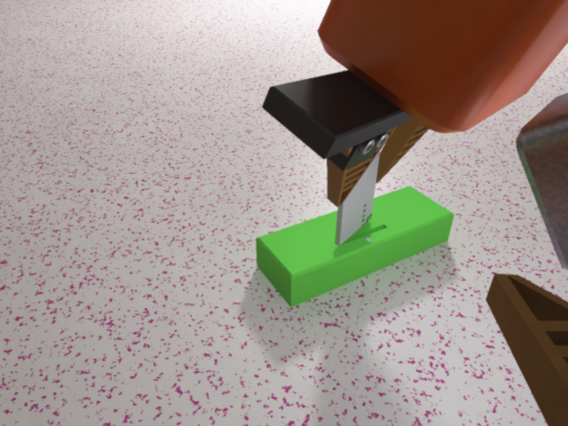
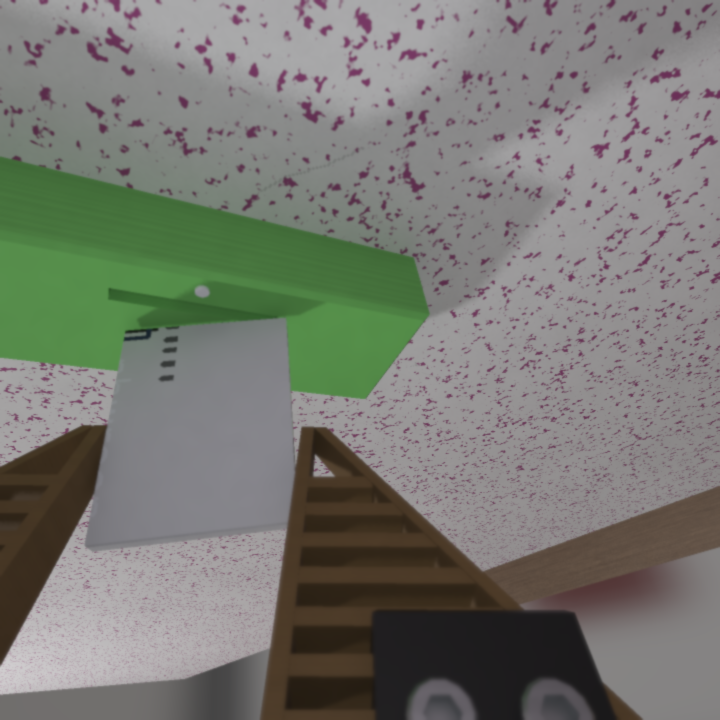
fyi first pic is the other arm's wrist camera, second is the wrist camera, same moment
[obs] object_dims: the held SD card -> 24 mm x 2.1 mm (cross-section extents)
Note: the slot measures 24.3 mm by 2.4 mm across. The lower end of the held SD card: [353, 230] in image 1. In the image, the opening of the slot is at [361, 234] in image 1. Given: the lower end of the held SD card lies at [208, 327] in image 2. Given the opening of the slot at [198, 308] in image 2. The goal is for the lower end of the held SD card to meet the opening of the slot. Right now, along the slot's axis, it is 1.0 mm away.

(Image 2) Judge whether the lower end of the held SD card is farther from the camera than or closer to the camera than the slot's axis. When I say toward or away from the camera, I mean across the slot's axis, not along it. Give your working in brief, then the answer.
Image 2: leading end at [208, 327], slot at [198, 308]
Image 1: leading end at [353, 230], slot at [361, 234]
Let g be the gap along the axis, d the offset away from image 2's camera, and s the offset to the right in image 2
s ≈ 1.7 mm
In image 2 it looks 2.7 mm out along the axis: 0.74 g + 0.67 d - 0.01 s = 2.7
In image 1 it looks -3.3 mm across the axis (right is positive): -0.75 d - 0.67 s = -3.3
Solving: g = 1.1 mm, d = 2.9 mm
Final answer: farther
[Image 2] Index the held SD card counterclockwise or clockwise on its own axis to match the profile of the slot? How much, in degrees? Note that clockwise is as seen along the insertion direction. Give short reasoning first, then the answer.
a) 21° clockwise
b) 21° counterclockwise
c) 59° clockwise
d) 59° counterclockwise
Across its leading end, its midline runs from [128, 333] to [286, 321]
Matched to the slot, that would run from [123, 314] to [284, 339]
So it's rolled about 21° counterclockwise
Final answer: a
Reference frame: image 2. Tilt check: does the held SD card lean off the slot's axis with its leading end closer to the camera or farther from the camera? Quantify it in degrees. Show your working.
Leading end at [208, 327]
30 mm back along its center line: [196, 520]
If it were straight, that would be at [196, 520]
The difference has a component of 0.0 px farther from the camera
At about 2.91 px/mm, that's 0.0 / 2.91 = 0.0 mm
Its back end leans asin(0.0 / 30) = 0° that way
Final answer: 0°
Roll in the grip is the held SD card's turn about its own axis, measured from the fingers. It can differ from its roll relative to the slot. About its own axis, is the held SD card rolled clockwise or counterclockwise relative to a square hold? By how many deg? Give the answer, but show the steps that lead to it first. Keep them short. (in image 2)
Across its leading end, its midline runs from [128, 333] to [286, 321]
Square in the fingers, that would run from [128, 334] to [286, 321]
So it's rolled about 0°
Final answer: 0°
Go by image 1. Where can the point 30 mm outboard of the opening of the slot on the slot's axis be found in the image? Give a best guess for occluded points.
[369, 167]
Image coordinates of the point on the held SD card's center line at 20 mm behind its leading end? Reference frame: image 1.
[358, 186]
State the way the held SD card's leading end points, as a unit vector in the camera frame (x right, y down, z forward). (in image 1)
[0.00, 0.83, 0.56]
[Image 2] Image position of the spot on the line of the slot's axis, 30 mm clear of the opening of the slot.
[182, 503]
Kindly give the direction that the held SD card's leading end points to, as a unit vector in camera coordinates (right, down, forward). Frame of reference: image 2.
[-0.12, -0.81, 0.58]
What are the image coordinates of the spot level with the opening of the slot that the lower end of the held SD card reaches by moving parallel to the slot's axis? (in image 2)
[208, 322]
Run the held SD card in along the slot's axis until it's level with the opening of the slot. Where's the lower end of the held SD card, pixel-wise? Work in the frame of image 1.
[353, 232]
